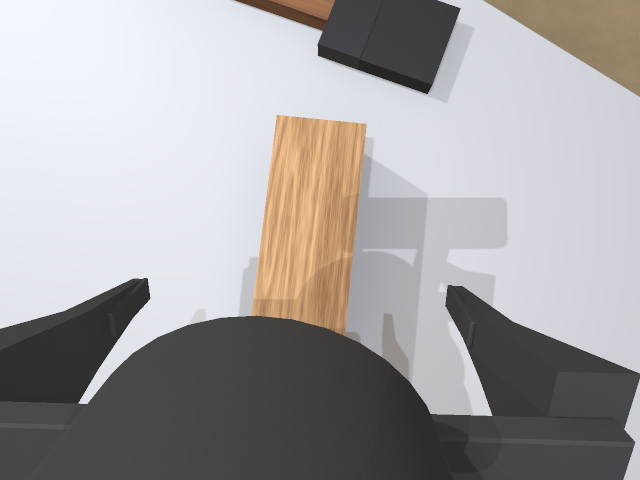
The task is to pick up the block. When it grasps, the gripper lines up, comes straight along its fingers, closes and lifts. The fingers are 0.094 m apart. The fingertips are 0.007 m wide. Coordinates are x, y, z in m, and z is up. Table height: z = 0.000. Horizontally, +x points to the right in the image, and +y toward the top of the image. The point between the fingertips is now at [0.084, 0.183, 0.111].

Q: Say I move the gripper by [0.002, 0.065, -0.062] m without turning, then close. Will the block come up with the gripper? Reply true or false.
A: false

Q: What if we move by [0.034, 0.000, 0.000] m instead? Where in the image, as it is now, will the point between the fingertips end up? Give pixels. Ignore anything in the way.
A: [404, 291]

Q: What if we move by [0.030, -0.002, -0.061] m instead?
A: [371, 293]
